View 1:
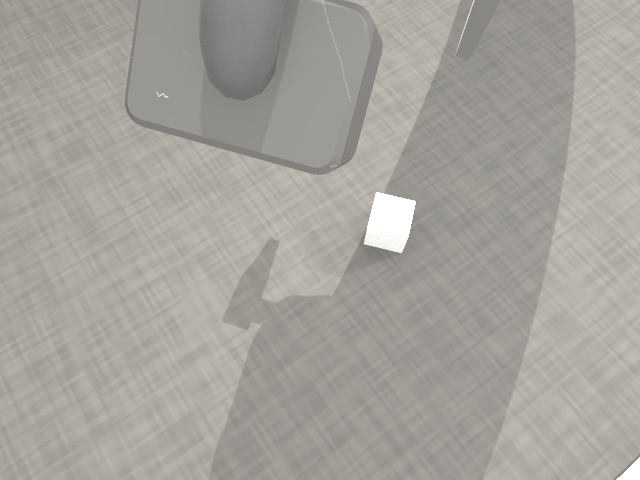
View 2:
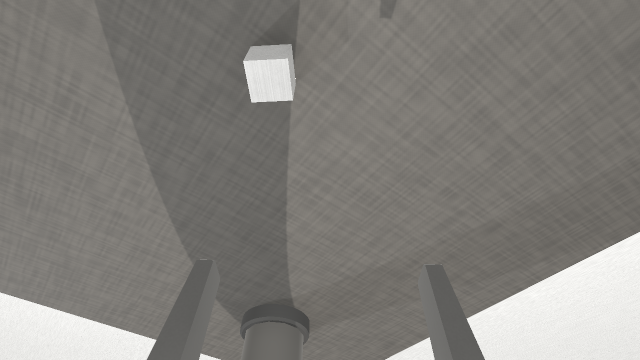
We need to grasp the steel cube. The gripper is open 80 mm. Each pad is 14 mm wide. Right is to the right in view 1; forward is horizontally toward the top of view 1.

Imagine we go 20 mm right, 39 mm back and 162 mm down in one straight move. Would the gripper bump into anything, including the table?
Yes
